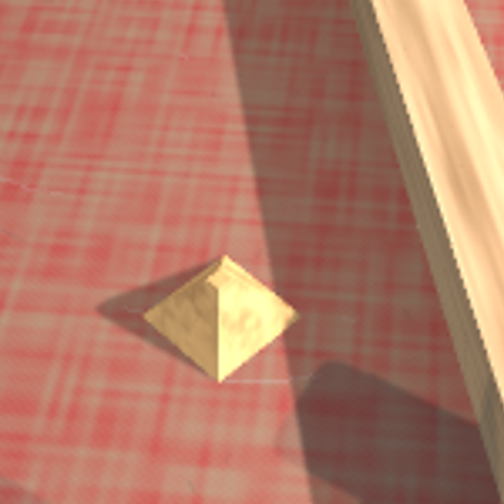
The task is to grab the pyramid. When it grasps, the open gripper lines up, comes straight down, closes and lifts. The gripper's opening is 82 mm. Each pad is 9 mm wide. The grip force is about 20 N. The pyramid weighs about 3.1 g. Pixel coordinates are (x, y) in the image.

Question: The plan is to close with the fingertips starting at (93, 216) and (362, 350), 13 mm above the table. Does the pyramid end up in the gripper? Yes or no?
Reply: No
